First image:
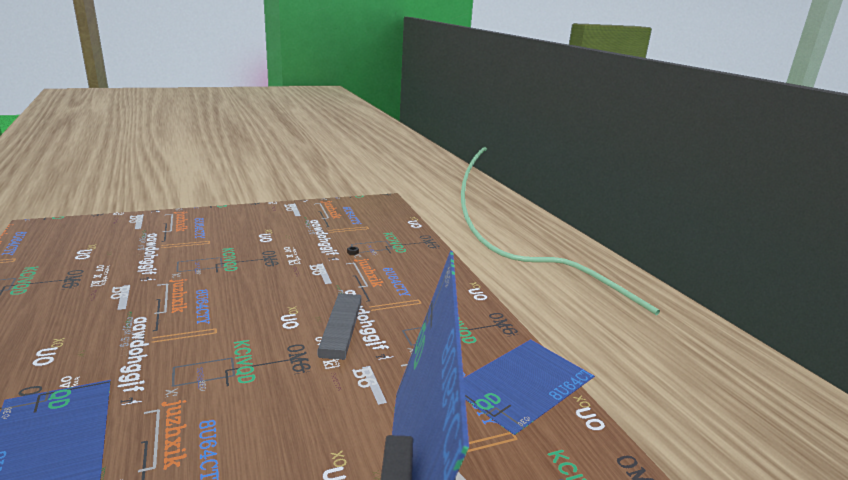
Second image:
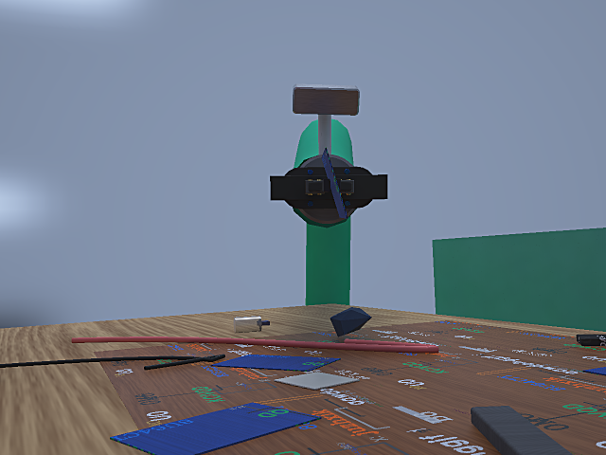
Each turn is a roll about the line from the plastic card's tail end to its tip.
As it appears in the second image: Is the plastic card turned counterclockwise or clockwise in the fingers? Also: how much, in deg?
counterclockwise, 16°
